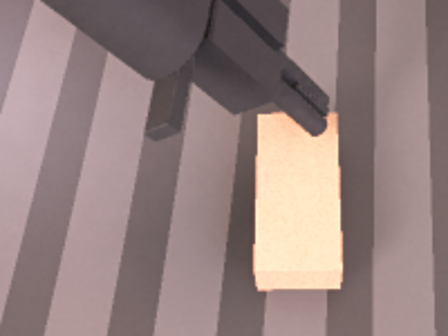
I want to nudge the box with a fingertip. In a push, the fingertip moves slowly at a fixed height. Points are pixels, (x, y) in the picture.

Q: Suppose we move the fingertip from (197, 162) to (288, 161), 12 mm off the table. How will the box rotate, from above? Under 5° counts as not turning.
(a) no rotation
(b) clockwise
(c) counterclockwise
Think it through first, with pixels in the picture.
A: In the picture, it goes mostly right.
The center of mass is at (298, 199).
The push's line passes above the center of mass.
Pushing right, above the center of mass, turns it clockwise.
Answer: b
